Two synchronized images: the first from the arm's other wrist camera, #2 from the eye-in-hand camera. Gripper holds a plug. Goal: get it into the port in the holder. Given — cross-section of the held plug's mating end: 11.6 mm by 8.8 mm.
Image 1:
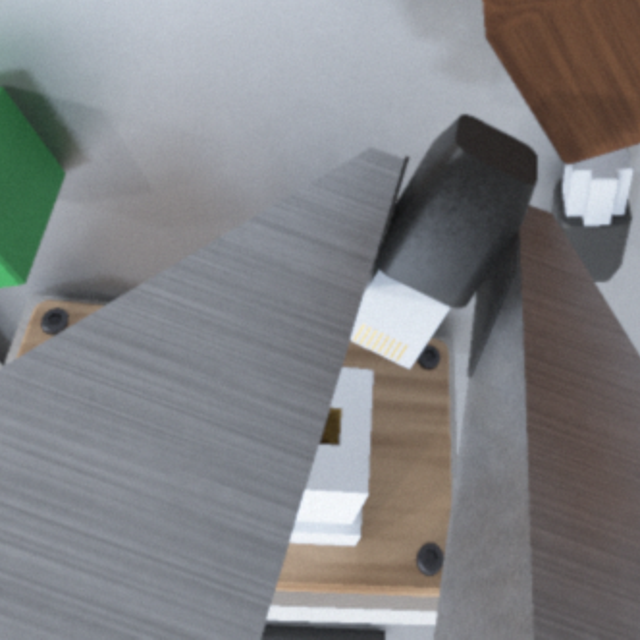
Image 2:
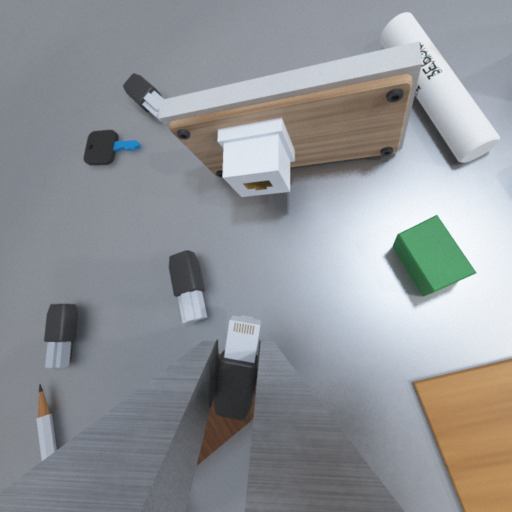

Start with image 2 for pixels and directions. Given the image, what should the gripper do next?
Swing the plug's back end 8° right and 18° towards the camera, pivoting on its leading end. Turn it 15° counterclockwise, as seen from its back end. Move the plug 4.3 mm right and 10.5 mm away from the camera. Then guide it straight in.
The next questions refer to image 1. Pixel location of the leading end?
[378, 336]
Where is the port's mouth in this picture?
[311, 424]
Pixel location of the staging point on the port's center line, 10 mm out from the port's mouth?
[320, 402]
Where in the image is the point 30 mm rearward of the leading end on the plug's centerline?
[471, 189]
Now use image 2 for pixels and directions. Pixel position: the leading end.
[245, 320]
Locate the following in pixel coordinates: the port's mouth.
[258, 185]
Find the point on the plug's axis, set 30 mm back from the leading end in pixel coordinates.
[234, 393]
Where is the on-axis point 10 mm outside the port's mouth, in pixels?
[257, 206]
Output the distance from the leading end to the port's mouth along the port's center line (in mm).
59.3 mm
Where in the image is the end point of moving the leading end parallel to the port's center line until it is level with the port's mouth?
[248, 174]
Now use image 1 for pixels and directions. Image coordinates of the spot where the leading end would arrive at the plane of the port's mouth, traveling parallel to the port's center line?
[309, 487]
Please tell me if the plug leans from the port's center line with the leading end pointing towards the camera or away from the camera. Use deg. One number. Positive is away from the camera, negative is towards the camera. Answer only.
-19
